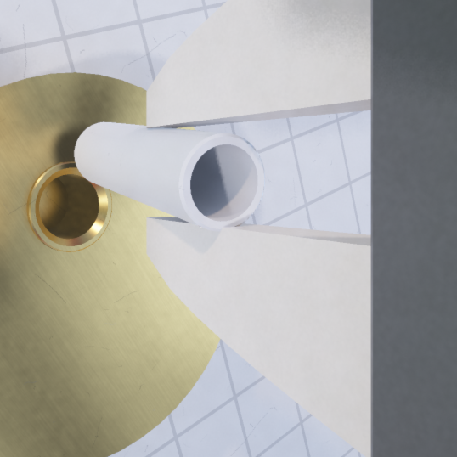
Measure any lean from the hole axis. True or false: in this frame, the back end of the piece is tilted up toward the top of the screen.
False
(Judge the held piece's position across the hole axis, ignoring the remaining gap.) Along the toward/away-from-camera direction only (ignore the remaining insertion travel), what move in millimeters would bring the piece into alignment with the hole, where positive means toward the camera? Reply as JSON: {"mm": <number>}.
{"mm": 5.2}
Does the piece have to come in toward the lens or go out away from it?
in
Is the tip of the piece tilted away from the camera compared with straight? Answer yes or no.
yes
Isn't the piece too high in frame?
Yes
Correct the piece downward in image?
Yes
